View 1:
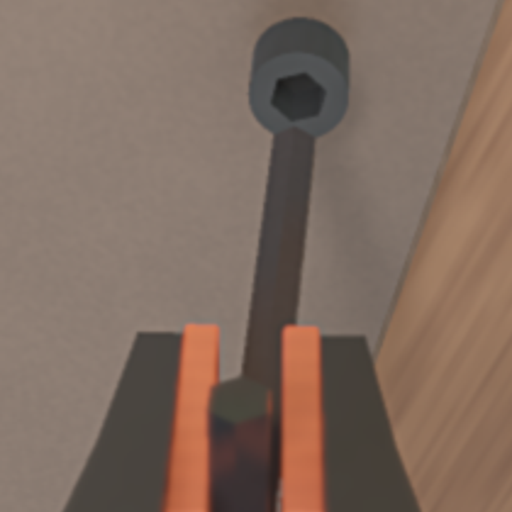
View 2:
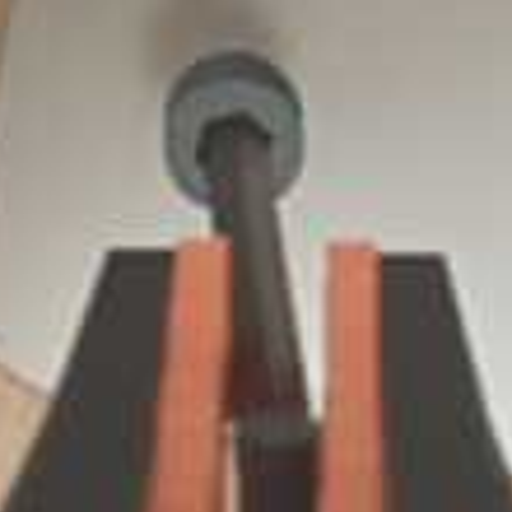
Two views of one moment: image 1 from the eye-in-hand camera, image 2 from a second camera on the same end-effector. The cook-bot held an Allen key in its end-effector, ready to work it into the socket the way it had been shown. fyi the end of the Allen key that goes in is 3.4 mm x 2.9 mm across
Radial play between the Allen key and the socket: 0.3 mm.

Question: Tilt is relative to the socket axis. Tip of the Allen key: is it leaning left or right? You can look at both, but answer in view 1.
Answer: Right.
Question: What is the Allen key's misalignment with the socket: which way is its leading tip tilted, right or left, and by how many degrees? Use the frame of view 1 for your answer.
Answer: Right, 2 degrees
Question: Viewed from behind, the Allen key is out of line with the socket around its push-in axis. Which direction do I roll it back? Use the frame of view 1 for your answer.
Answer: Clockwise
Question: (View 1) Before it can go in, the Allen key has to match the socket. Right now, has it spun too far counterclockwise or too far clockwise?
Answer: counterclockwise
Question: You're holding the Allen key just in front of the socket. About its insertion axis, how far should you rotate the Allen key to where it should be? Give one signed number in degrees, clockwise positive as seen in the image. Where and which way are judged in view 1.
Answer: +13°
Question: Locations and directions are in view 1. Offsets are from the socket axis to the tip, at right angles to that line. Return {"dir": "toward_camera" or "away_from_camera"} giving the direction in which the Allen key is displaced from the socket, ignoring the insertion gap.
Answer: {"dir": "away_from_camera"}
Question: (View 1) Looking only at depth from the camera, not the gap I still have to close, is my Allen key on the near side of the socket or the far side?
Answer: It's on the far side.
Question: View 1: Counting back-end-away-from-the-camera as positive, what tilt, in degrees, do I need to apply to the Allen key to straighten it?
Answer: -3 degrees
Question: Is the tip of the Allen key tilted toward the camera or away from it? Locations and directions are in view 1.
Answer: toward
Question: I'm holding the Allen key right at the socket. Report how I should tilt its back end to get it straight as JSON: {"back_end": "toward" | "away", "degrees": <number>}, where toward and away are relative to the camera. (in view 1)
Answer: {"back_end": "toward", "degrees": 3}
